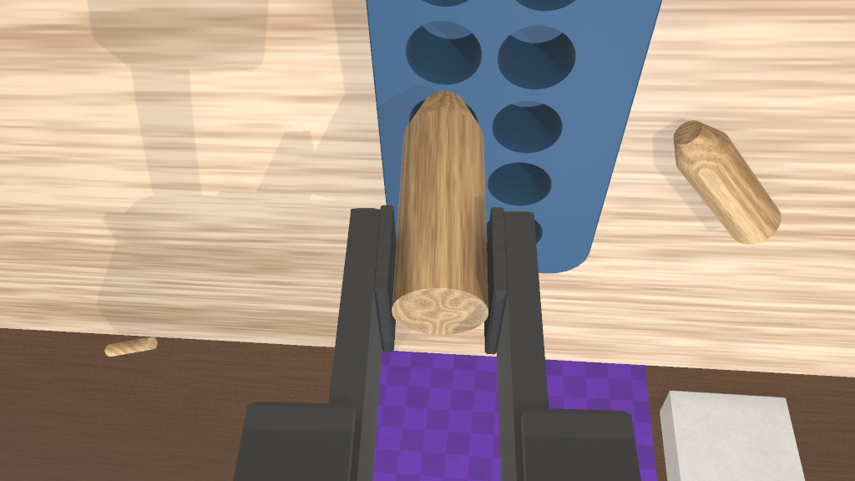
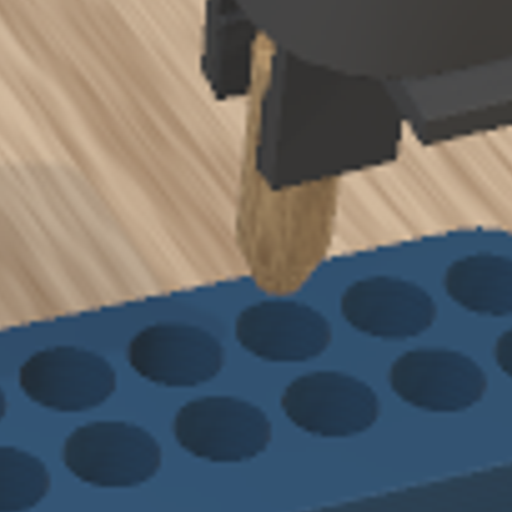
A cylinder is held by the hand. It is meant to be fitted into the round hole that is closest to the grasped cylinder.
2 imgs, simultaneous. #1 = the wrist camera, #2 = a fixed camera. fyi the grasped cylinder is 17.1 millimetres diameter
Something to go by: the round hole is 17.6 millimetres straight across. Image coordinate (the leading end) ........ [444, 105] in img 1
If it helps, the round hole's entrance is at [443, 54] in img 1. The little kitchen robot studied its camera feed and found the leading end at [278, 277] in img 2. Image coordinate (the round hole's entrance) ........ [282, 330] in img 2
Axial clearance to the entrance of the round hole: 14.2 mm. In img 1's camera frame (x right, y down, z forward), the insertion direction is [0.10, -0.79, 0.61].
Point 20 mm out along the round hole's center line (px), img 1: [435, 112]
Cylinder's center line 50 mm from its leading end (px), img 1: [440, 304]
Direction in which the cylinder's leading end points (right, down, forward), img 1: [0.03, -0.82, 0.57]
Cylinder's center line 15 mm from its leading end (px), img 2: [285, 214]
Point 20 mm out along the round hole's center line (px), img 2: [294, 243]
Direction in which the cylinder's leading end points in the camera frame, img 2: [-0.01, 0.58, 0.81]
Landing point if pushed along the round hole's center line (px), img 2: [270, 339]
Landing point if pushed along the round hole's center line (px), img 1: [449, 65]
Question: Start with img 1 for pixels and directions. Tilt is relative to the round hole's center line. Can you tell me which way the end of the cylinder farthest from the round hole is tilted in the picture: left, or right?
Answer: Right
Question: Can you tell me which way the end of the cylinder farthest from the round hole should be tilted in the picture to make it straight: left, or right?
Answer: Left
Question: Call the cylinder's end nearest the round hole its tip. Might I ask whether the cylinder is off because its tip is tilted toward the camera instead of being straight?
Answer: Yes
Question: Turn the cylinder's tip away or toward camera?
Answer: away
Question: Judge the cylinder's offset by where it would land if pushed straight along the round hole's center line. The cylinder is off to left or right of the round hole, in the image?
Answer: Right
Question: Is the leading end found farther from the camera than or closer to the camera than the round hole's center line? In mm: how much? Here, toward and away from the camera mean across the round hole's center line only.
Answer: Farther, 2.8 mm
